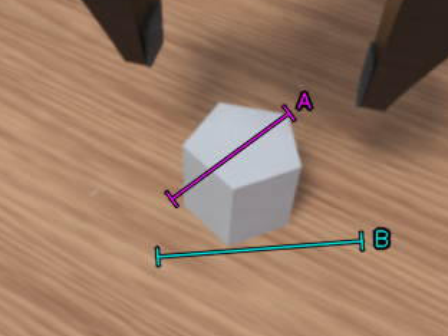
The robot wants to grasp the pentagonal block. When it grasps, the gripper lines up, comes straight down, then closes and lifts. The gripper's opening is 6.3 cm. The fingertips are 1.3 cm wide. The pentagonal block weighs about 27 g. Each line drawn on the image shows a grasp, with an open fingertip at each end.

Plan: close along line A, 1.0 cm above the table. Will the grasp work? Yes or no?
Yes
